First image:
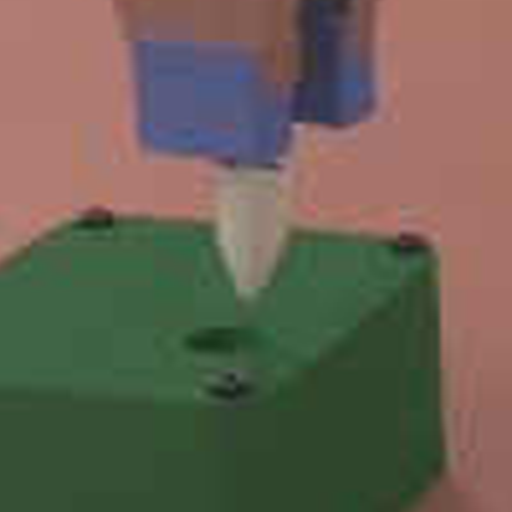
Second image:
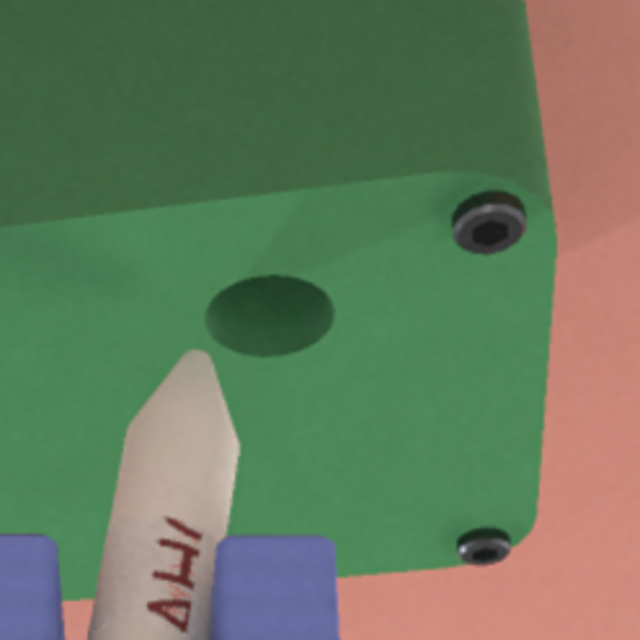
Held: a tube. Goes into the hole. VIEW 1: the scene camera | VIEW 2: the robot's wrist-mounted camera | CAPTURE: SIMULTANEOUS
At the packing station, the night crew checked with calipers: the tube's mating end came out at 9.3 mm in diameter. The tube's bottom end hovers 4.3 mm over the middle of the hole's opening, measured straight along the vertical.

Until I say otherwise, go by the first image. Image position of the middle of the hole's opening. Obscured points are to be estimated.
(224, 339)

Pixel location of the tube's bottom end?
(249, 297)

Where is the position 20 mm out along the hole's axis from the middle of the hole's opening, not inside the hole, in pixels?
(216, 199)

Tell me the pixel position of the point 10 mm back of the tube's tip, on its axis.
(252, 225)

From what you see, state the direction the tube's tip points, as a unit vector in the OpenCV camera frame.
[-0.06, 0.99, 0.16]

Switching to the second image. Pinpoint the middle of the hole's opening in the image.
(269, 317)

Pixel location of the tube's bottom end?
(197, 358)

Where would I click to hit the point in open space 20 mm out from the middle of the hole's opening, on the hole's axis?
(277, 522)

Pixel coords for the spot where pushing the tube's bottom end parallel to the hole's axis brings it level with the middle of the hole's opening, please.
(196, 317)

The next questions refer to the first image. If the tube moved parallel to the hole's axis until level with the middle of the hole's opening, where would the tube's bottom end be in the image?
(251, 326)

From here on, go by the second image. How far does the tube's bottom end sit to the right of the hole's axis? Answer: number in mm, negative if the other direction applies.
-6.2

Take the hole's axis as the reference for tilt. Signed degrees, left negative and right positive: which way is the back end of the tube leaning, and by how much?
-9°

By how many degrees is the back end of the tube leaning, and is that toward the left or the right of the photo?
9°, toward the left.

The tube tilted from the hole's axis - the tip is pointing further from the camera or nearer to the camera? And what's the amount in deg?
Further, 1°
